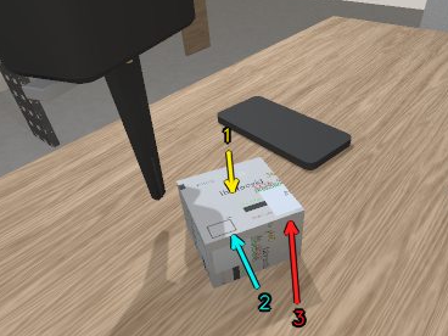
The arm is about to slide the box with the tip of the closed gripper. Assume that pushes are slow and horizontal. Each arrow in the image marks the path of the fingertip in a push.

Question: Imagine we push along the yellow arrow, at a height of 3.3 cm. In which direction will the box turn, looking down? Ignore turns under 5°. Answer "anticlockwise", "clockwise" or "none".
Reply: none

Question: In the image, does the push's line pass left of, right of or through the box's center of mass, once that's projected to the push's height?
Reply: Through it

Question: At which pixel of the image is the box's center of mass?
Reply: [238, 218]

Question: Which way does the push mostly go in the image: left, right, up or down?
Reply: down

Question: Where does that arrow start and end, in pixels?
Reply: From [228, 152] to [232, 190]
